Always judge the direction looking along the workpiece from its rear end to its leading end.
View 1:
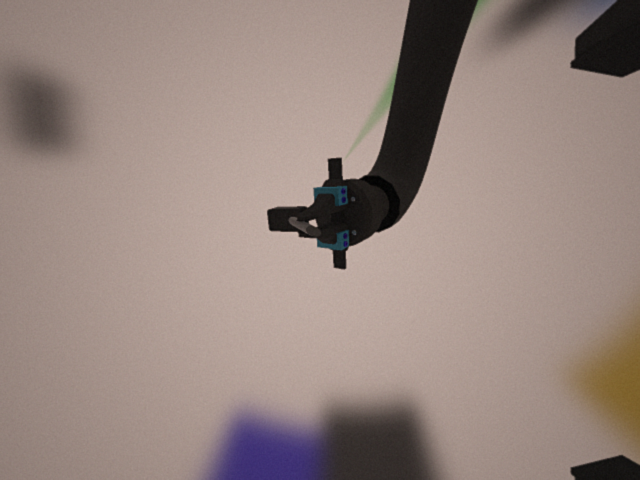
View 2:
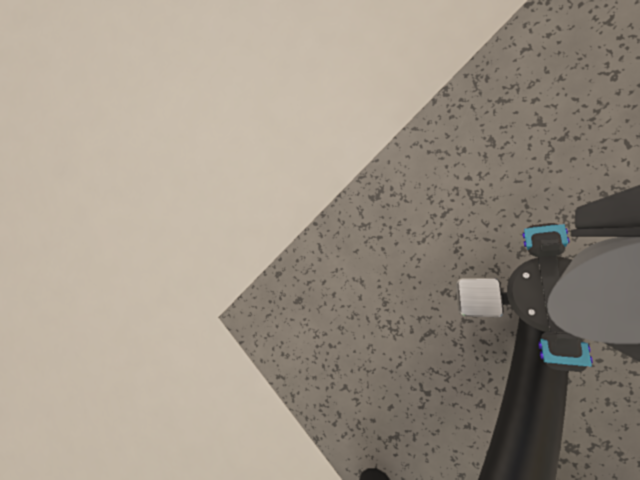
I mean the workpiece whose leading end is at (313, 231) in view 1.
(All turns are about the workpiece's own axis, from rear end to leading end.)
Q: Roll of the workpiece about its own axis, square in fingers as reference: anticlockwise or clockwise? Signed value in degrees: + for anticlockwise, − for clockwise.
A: 30
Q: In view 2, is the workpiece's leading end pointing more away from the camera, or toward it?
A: Away
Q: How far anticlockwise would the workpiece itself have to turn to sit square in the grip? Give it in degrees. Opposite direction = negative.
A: -30
